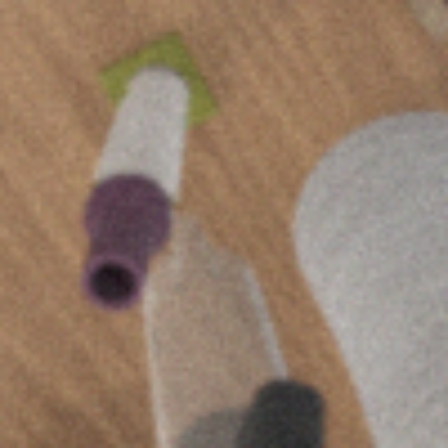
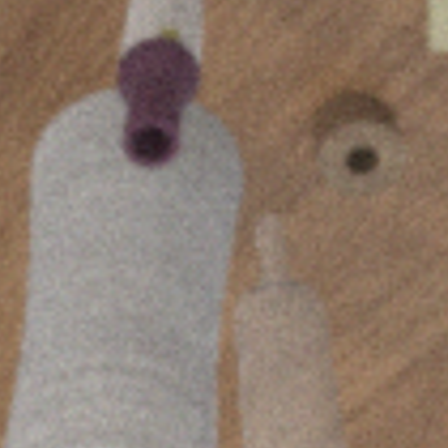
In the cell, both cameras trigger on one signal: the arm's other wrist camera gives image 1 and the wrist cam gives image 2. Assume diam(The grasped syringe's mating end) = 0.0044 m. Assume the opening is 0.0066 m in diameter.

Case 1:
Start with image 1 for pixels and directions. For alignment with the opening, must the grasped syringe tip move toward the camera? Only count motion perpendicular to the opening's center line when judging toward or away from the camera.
No
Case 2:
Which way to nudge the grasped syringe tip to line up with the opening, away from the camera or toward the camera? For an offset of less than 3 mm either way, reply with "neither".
Away
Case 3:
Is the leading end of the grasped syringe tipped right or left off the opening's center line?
Left
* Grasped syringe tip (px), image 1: (185, 226)
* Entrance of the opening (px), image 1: (112, 282)
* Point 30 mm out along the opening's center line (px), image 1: (86, 398)
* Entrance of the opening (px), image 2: (151, 143)
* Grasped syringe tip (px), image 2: (269, 222)
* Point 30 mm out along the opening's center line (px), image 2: (140, 256)
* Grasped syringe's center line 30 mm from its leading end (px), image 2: (287, 378)
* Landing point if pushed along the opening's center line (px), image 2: (265, 170)
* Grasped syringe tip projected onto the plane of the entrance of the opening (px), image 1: (189, 184)
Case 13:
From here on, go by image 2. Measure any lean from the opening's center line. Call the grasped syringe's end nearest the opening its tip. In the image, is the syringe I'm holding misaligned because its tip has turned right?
No
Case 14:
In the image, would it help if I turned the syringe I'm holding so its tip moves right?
Yes
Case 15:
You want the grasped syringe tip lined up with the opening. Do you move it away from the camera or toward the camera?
Toward
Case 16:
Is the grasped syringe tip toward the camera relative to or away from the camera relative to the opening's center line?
Away
